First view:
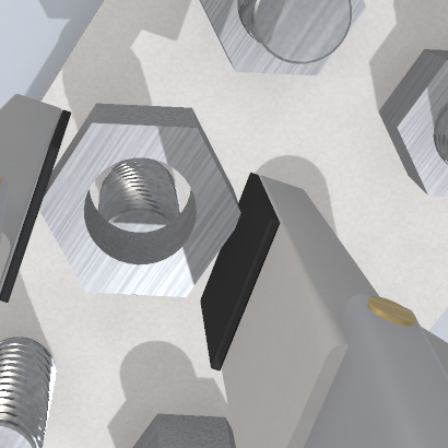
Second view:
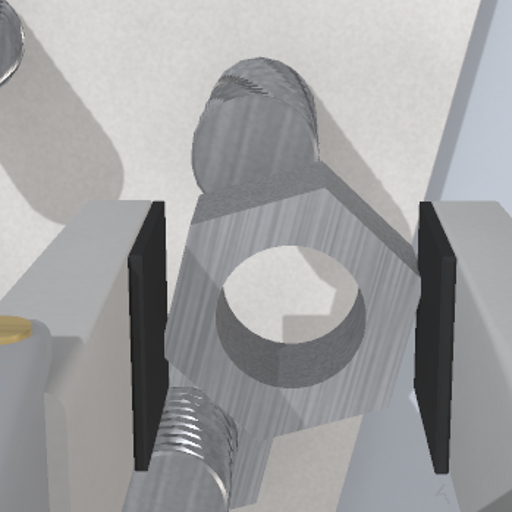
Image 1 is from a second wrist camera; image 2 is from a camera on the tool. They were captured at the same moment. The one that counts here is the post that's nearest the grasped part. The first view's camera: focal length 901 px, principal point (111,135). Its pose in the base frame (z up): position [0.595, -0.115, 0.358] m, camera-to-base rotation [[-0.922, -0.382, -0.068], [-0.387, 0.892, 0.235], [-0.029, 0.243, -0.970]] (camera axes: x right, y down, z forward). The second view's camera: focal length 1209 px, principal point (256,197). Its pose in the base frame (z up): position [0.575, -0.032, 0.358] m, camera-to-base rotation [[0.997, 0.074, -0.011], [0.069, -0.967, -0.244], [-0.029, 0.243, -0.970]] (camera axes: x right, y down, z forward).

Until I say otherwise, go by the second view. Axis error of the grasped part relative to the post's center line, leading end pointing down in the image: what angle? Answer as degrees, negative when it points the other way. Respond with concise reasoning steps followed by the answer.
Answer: Leading end at (290,278)
10 mm back along its center line: (290,306)
If it were straight, that would be at (290,306)
The difference has a component of 0.0 px up in the image
At about 8.62 px/mm, that's 0.0 / 8.62 = 0.0 mm
Its tail end leans asin(0.0 / 10) = 0° that way
Answer: 0
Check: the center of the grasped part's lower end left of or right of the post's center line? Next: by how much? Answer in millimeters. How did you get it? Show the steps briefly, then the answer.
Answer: Leading end at (290,278), post at (254,158)
Gap along the axis ≈ 5.5 mm
Pushed straight on, it lands at (291,265)
Its miss has a component of 36.8 px right
Scale that way ≈ 8.23 px/mm
Offset = 36.8 / 8.23 = 4.5 mm
Answer: Right, 4.5 mm
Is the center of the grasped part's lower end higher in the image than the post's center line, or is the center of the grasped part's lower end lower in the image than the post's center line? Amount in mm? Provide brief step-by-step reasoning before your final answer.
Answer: Leading end at (290,278), post at (254,158)
Gap along the axis ≈ 5.5 mm
Pushed straight on, it lands at (291,265)
Its miss has a component of 105.8 px down in the image
Scale that way ≈ 7.98 px/mm
Offset = 105.8 / 7.98 = 13.3 mm
Answer: Lower, 13.3 mm
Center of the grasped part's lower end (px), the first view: (139,184)
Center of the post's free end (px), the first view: (138,254)
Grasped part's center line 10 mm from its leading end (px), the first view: (140,204)
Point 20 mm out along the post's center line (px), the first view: (139,304)
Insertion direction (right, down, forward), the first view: [0.03, -0.24, 0.97]
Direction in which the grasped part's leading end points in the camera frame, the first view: [0.03, -0.24, 0.97]
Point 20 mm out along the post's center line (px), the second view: (248,199)
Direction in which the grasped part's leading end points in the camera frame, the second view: [0.03, -0.24, 0.97]
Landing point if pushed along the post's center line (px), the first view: (139,174)
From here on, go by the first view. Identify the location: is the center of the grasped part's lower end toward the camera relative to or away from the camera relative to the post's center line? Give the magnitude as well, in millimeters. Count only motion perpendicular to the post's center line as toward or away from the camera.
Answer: Toward, 14.0 mm
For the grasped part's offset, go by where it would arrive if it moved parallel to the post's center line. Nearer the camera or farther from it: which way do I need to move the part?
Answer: Farther from it.
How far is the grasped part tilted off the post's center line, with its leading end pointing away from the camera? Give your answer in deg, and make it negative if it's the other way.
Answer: 0
